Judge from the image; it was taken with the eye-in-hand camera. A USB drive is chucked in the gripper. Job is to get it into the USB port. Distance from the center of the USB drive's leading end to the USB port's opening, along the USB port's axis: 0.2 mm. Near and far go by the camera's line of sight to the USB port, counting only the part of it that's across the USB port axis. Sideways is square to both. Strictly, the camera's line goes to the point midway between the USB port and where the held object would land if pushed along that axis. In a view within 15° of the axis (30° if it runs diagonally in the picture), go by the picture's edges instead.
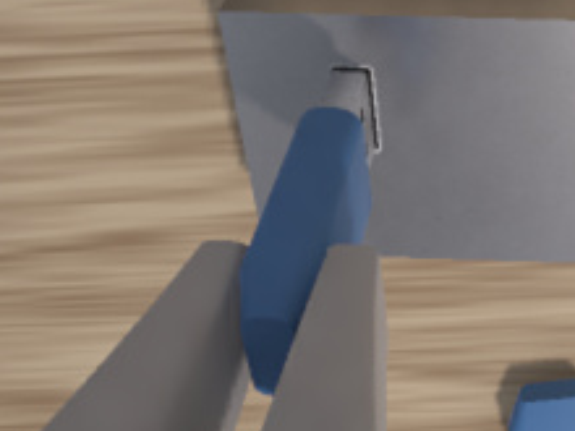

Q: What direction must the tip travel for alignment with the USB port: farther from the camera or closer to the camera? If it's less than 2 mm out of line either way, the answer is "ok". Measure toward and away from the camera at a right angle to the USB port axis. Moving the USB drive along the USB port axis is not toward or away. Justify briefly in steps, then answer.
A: Tip at x=354, y=110, USB port at x=355, y=109
Gap along the axis ≈ 0.2 mm
Pushed straight in, it lands at x=354, y=109
Its miss has a component of 0.5 px farther from the camera
Scale that way ≈ 6.35 px/mm
Offset = 0.5 / 6.35 = 0.1 mm
Answer: ok

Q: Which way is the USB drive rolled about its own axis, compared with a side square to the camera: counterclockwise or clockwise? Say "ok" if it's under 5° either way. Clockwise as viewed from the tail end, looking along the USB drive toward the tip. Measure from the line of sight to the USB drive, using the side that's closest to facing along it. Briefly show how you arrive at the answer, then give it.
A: Across its tip, its midline runs from x=337, y=110 to x=371, y=111
Square to the camera, that would run from x=337, y=105 to x=370, y=116
So it's rolled about 21° counterclockwise
Answer: Counterclockwise

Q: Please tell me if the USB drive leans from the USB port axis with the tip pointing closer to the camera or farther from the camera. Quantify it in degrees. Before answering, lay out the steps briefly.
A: If it were straight, the USB drive would be seen about 34° from end-on
It's seen about 34° from end-on
Its tail end leans 34 - 34 = 0°
Answer: 0°

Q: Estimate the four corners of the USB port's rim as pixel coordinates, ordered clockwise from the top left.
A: x=329, y=66, x=370, y=67, x=379, y=150, x=340, y=149

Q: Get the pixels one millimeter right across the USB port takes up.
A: 7.8

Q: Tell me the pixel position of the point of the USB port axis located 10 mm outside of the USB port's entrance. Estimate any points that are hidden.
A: x=340, y=152

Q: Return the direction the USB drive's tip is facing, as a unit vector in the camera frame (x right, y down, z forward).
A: [0.02, -0.60, 0.80]

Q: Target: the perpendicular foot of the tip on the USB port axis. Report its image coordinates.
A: x=355, y=110

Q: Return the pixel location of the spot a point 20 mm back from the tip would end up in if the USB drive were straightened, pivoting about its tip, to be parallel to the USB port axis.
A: x=322, y=201
